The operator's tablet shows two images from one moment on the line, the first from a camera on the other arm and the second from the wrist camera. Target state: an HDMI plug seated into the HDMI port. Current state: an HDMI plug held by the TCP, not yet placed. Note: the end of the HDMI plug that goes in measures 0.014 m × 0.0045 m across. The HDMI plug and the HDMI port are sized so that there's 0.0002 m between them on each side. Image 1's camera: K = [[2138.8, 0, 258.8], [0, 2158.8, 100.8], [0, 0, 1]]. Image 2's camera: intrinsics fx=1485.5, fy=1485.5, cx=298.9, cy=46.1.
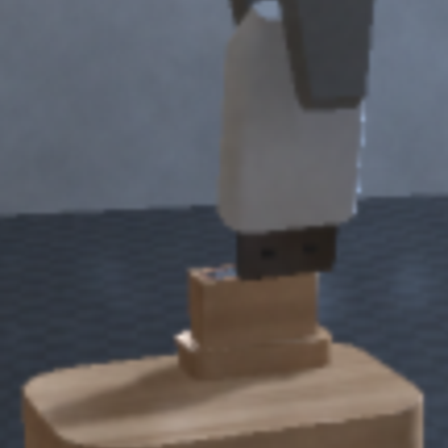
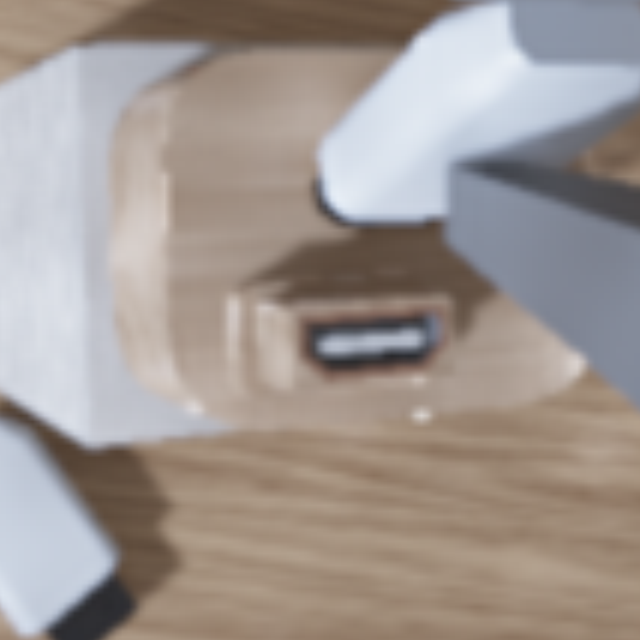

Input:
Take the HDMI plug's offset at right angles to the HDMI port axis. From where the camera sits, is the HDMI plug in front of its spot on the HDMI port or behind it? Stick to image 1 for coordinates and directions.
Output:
in front
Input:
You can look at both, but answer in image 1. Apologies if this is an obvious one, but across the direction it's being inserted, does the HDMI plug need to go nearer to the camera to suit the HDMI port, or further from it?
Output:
further
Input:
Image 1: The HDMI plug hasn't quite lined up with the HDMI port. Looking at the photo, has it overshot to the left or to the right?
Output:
It has overshot to the right.
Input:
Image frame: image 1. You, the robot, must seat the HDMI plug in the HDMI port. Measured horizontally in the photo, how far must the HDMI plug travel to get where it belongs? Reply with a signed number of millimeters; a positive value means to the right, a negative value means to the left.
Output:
-4.5 mm
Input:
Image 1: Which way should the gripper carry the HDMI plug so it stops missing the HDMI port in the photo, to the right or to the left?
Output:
It should carry it to the left.
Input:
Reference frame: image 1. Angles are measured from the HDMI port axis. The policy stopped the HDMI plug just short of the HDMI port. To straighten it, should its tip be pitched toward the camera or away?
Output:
Its tip should be pitched toward the camera.
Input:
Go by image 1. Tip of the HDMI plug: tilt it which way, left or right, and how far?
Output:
5° to the right
